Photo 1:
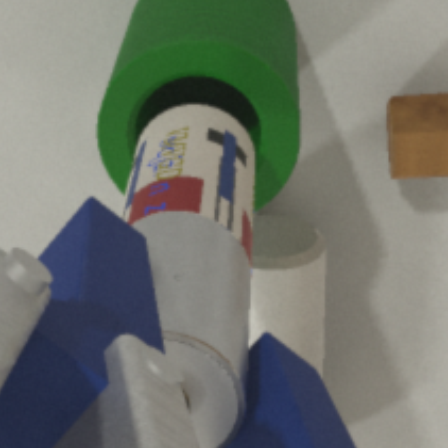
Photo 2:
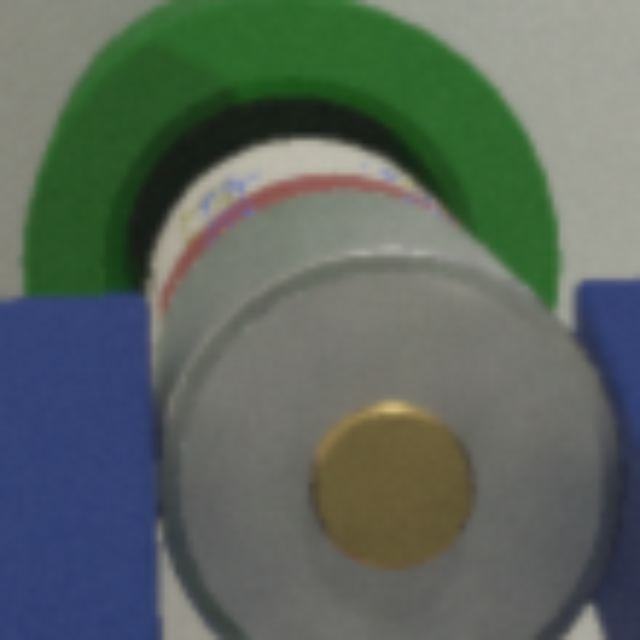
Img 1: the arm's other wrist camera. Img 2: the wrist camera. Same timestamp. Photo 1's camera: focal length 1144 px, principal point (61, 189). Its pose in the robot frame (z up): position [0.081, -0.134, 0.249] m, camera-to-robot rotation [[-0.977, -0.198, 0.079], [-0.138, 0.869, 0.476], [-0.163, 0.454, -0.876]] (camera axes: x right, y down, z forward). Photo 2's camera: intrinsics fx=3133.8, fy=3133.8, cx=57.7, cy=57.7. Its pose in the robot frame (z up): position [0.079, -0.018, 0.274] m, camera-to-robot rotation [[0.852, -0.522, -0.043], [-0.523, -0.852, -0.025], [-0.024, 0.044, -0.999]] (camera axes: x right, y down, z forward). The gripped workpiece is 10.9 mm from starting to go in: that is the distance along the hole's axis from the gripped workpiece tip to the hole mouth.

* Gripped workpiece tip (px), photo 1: (195, 158)
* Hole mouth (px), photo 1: (197, 137)
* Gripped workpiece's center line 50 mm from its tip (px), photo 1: (173, 313)
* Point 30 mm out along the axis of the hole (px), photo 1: (186, 214)
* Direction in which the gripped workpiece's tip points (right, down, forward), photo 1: [0.16, -0.45, 0.88]
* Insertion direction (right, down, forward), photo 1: [0.16, -0.45, 0.88]
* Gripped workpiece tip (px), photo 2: (305, 295)
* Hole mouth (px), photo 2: (290, 264)
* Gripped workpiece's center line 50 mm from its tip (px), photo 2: (358, 413)
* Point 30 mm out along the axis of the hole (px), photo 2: (315, 318)
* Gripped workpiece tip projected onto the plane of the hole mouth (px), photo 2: (296, 277)
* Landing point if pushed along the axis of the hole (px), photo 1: (198, 133)
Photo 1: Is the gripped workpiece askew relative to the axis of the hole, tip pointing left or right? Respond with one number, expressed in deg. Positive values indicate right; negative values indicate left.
0
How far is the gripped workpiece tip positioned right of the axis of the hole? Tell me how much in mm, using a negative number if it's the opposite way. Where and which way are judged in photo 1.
0.2
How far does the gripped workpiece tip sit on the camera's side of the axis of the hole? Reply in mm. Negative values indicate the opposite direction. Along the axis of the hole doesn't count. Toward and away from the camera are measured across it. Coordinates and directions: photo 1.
1.0
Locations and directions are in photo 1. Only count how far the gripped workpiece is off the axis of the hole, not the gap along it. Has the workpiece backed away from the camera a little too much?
No
